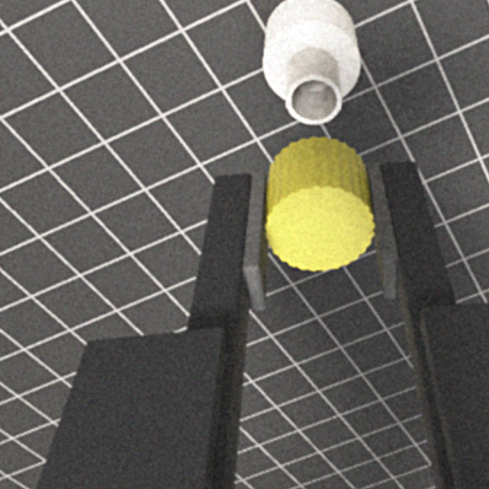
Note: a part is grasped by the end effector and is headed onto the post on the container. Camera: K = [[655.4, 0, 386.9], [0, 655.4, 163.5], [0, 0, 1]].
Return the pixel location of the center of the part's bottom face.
(317, 178)
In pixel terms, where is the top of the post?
(314, 100)
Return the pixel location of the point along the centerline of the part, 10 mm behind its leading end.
(319, 209)
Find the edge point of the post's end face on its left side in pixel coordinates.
(285, 101)
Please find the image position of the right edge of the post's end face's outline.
(342, 99)
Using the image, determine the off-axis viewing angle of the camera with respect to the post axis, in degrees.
29
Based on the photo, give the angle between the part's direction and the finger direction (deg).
2
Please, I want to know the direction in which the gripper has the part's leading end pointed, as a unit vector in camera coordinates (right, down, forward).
[-0.12, -0.56, 0.82]
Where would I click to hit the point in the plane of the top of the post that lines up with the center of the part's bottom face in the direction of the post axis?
(314, 105)
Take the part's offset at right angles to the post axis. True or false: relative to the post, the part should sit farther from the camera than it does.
False
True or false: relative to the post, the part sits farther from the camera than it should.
True
